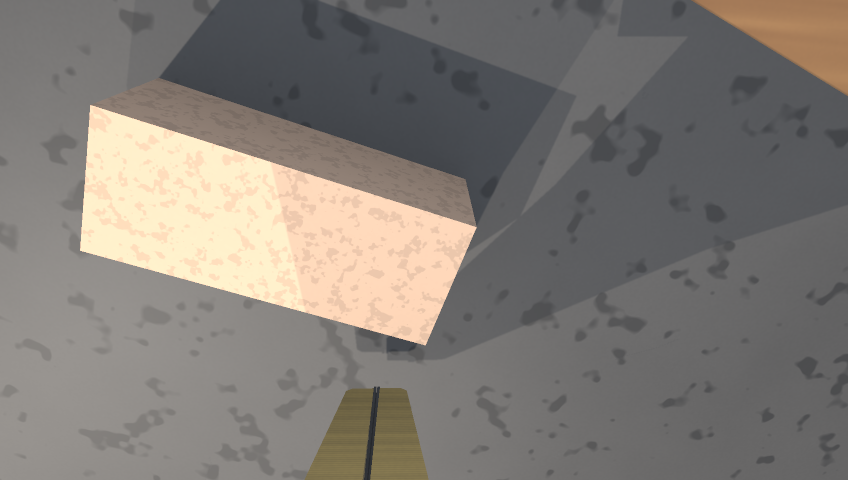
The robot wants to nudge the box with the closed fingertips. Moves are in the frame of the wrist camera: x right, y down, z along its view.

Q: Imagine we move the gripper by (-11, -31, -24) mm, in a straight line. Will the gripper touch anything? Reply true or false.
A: true
